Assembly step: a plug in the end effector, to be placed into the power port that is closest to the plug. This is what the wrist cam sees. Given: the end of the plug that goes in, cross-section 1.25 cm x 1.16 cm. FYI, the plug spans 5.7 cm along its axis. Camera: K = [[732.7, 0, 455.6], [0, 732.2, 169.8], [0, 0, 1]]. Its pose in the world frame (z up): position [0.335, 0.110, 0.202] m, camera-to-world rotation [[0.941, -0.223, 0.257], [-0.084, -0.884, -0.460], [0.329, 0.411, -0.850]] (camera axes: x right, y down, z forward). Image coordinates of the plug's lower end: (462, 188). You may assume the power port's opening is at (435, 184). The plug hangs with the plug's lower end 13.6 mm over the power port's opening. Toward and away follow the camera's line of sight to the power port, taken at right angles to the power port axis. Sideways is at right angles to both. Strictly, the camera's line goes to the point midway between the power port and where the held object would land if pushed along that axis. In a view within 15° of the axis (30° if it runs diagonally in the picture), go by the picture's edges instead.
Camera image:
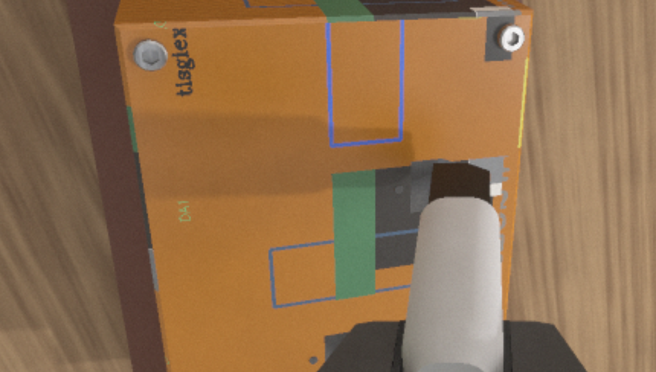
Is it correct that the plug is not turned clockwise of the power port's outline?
Yes

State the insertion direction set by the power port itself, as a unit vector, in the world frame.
[0.00, 0.00, -1.00]

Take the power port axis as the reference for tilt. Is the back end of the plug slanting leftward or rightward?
It slants leftward.

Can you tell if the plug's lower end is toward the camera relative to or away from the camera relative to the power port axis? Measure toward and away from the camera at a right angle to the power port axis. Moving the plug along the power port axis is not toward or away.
Toward

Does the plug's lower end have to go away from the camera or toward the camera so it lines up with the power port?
Away

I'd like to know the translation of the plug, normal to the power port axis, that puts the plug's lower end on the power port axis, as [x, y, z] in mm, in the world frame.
[-1.9, -5.2, 0.0]
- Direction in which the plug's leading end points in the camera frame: [0.03, -0.49, 0.87]
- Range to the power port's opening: 16.6 cm
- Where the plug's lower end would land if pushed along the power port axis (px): (441, 162)
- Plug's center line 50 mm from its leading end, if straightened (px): (573, 332)
